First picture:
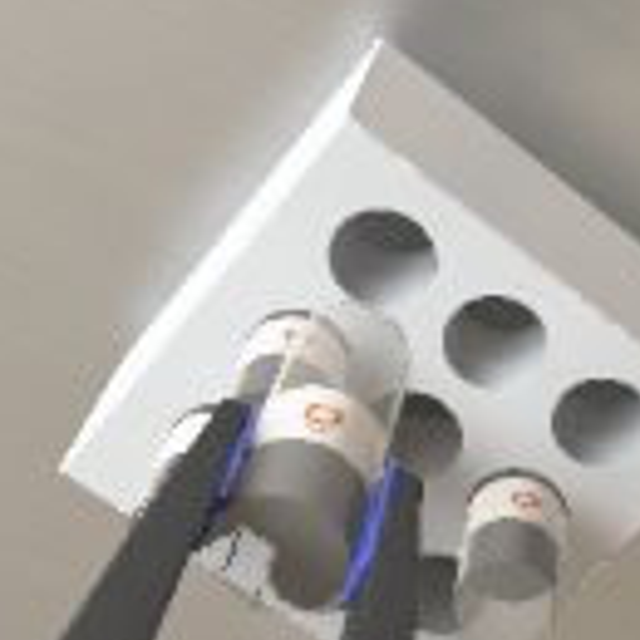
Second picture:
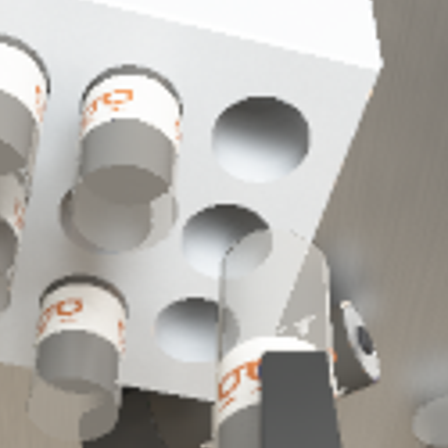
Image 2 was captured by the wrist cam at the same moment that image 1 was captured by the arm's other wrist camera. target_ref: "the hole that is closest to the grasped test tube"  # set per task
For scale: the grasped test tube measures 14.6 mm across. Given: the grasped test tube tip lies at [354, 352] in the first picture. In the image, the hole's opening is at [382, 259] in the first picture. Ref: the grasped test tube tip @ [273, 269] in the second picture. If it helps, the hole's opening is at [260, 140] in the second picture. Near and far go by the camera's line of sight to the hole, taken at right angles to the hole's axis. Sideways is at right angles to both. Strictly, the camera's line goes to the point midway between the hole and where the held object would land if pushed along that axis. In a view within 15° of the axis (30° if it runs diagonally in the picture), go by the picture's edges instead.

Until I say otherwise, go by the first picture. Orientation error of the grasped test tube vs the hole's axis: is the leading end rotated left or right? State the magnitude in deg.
Right, 1°
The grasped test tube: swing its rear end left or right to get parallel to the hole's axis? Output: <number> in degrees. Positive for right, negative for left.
+1
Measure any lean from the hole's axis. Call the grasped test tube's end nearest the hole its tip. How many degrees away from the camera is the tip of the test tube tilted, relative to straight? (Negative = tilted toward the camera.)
-2°
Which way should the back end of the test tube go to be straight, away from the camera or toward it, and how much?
Toward the camera, 2 degrees.
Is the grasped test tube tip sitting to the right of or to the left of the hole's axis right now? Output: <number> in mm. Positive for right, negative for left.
0
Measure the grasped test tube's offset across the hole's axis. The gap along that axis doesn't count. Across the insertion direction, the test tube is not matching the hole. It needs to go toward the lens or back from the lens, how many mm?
Back from the lens, 1 mm.
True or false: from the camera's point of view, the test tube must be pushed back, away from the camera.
True
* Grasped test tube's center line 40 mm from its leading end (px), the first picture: [287, 531]
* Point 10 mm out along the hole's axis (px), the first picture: [372, 289]
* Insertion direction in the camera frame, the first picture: [-0.01, -0.49, 0.87]
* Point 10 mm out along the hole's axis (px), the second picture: [262, 178]
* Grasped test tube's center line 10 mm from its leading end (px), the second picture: [273, 316]
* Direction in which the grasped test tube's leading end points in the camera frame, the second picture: [0.03, -0.72, 0.69]
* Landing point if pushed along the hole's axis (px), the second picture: [266, 141]
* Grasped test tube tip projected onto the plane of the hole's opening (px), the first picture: [386, 255]
